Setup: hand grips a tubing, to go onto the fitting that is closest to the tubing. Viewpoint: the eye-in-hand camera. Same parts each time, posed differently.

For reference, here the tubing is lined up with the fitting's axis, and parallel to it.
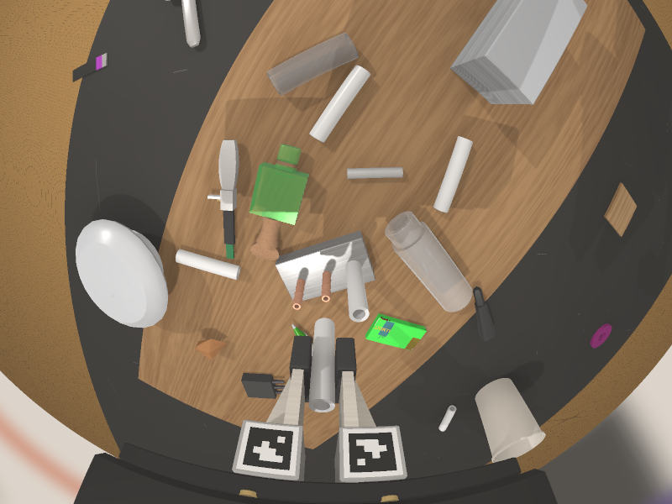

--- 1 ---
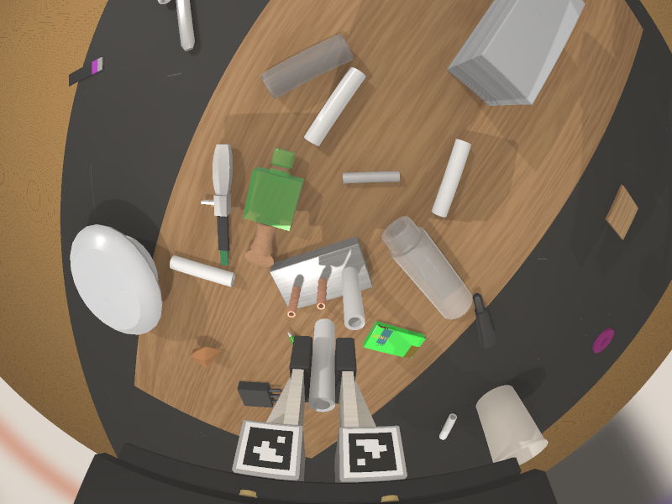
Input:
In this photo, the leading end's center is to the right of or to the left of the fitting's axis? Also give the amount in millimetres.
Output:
Right, 2.2 mm
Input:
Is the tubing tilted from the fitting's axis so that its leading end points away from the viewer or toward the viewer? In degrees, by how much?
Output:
0°
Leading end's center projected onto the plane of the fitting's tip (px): (325, 306)

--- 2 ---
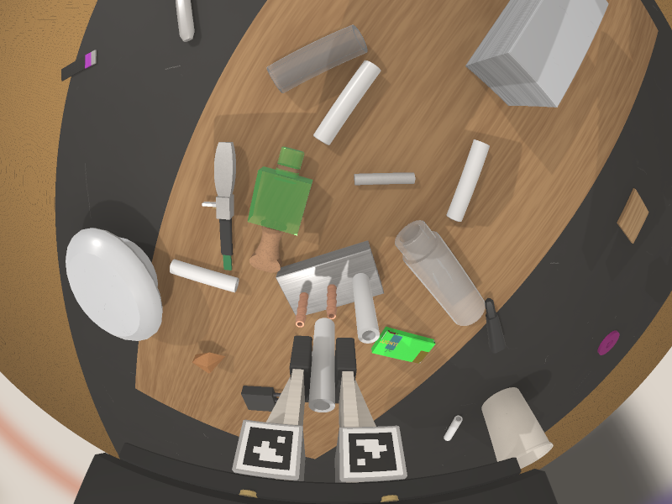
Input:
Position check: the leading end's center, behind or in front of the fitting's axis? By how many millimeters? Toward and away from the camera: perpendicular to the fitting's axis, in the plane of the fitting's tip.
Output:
In front, 0.2 mm
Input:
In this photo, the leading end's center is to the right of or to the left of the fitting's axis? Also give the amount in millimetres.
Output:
Left, 3.0 mm
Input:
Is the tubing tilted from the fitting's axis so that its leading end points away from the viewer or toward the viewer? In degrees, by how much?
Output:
0°
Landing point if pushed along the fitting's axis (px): (325, 315)

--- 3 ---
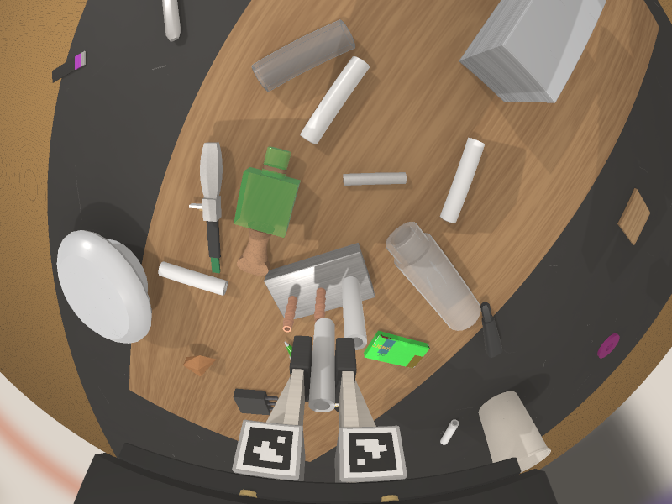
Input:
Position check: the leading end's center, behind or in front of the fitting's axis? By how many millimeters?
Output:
Behind, 0.3 mm
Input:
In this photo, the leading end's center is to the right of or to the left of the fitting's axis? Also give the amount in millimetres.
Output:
Right, 2.6 mm
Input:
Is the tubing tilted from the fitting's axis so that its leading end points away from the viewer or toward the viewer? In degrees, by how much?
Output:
0°
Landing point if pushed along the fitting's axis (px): (324, 321)
